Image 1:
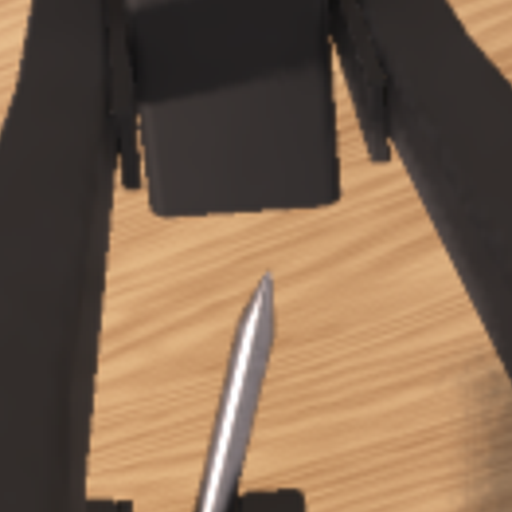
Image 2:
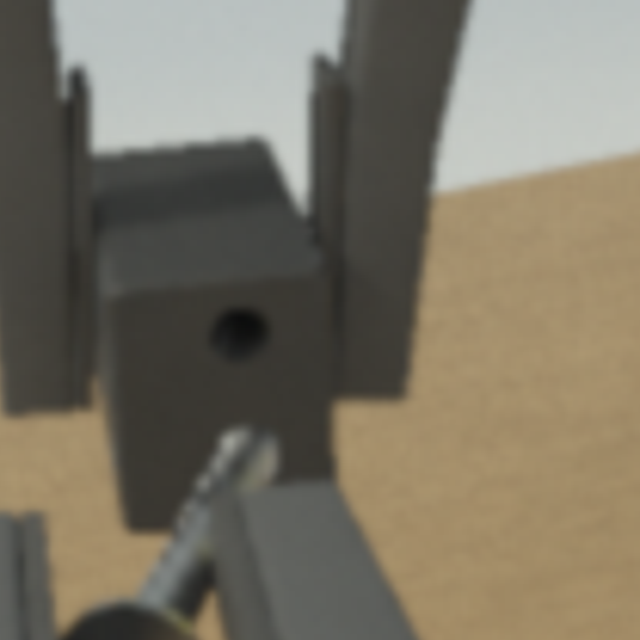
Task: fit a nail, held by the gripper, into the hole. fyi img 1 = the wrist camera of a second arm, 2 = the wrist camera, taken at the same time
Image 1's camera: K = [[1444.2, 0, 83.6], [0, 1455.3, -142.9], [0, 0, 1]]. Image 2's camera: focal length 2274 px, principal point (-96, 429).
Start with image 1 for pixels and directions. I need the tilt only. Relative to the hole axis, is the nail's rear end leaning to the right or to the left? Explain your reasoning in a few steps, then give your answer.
Tip at (269, 271)
30 mm back along its center line: (223, 465)
If it were straight, that would be at (285, 447)
The difference has a component of 62.4 px to the left
At about 7.31 px/mm, that's 62.4 / 7.31 = 8.5 mm
Its rear end leans asin(8.5 / 30) = 16° that way, so its tip points to the right
Answer: Left
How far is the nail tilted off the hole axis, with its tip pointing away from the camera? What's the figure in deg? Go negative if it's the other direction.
8
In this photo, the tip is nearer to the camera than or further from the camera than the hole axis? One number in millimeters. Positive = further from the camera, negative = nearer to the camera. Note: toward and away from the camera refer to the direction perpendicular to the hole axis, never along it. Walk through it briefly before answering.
Image 1: tip at (269, 271), hole at (259, 181)
Image 2: tip at (264, 429), hole at (240, 334)
Let g be the gap along the axis, d the offset away from image 1's camera, and s the offset to the right in image 1
s ≈ 0.1 mm
In image 1 it looks 11.3 mm out along the axis: 0.81 g - 0.58 d = 11.3
In image 2 it looks 9.5 mm out along the axis: 0.4 g + 0.89 d + 0.22 s = 9.5
Solving: g = 16.3 mm, d = 3.3 mm
Answer: 3.3
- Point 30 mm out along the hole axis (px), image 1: (277, 372)
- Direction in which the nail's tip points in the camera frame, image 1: [0.17, -0.95, -0.26]
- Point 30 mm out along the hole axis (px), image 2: (281, 461)
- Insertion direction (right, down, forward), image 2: [0.01, -0.42, 0.91]
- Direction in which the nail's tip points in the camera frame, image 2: [0.31, -0.30, 0.90]
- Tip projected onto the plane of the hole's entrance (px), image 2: (242, 363)
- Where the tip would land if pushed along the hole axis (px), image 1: (259, 166)
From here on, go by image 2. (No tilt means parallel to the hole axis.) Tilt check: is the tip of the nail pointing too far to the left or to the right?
right
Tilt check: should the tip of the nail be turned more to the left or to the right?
left
